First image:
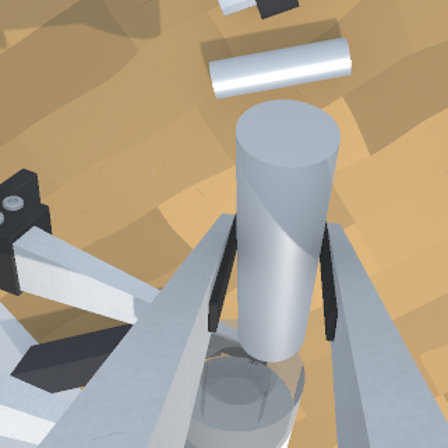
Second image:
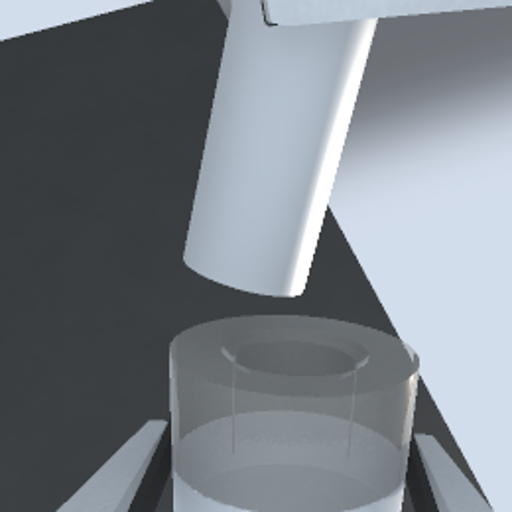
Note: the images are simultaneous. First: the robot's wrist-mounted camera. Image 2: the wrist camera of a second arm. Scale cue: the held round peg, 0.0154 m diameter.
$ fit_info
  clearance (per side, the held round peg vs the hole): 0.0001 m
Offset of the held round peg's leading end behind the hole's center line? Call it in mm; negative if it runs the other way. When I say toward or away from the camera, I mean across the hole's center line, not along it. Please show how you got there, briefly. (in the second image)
The second image: leading end at (244, 272), hole at (296, 350)
The first image: leading end at (271, 331), hole at (238, 369)
Let g be the gap along the axis, d the offset away from the second image's camera, and s the offset to the right in the second image
s ≈ -6.8 mm
In the second image it looks 9.2 mm out along the axis: 0.95 g + 0.32 d + 0.01 s = 9.2
In the first image it looks 6.3 mm across the axis (right is positive): 0.98 d - 0.21 s = 6.3
Solving: g = 8.1 mm, d = 5.0 mm
=> 5.0
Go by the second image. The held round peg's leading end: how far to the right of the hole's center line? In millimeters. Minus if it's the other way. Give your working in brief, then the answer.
Leading end at (244, 272), hole at (296, 350)
Gap along the axis ≈ 8.1 mm
Pushed straight in, it lands at (243, 335)
Its miss has a component of 53.0 px to the left
Scale that way ≈ 7.83 px/mm
Offset = 53.0 / 7.83 = 6.8 mm
=> -6.8
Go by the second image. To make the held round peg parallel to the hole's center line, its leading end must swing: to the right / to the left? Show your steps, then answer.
Leading end at (244, 272)
20 mm back along its center line: (284, 103)
If it were straight, that would be at (247, 96)
The difference has a component of 36.8 px to the right
At about 8.84 px/mm, that's 36.8 / 8.84 = 4.2 mm
Its back end leans asin(4.2 / 20) = 12° that way, so its leading end points to the left
=> right
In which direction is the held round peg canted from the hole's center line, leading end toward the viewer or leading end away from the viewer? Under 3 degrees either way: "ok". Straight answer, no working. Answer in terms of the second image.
ok
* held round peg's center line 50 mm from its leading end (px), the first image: (285, 170)
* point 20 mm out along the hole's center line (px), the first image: (247, 309)
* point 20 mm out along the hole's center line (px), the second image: (304, 181)
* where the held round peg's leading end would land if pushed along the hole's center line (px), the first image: (267, 354)
